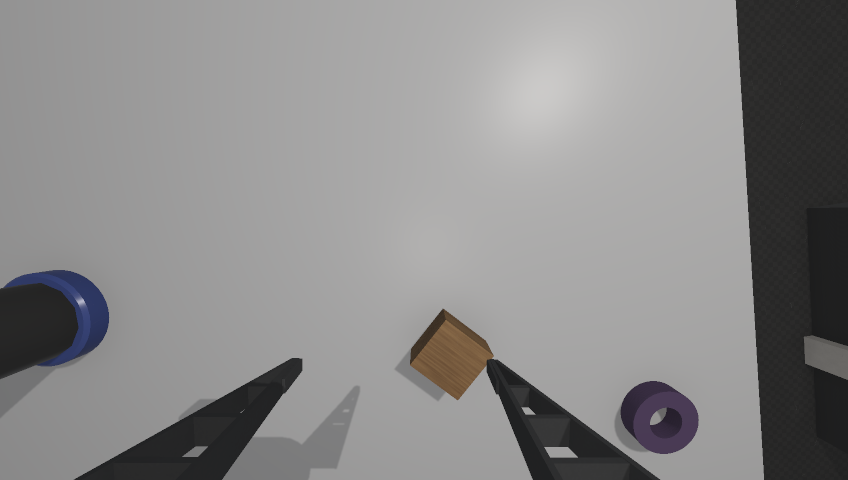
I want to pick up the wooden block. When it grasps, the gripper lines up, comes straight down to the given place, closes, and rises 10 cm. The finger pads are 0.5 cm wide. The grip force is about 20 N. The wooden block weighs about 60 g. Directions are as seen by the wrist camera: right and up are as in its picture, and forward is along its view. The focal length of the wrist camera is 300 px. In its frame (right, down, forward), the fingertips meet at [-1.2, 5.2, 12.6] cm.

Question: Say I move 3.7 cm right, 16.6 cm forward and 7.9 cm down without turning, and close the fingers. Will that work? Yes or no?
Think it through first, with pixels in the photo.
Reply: Open fingertips: [409, 374] and [488, 374]
Their height above the table: 1.5 cm
Way in: clear.
The fingers overlap it by 1.9 cm from their tips.
They meet a corner or a slope.
That's too steep for friction to hold.
Answer: No

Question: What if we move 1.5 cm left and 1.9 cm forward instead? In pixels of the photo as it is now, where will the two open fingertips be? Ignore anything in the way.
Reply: [287, 348] and [448, 349]

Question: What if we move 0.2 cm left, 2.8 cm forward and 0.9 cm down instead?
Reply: [321, 359] and [471, 360]
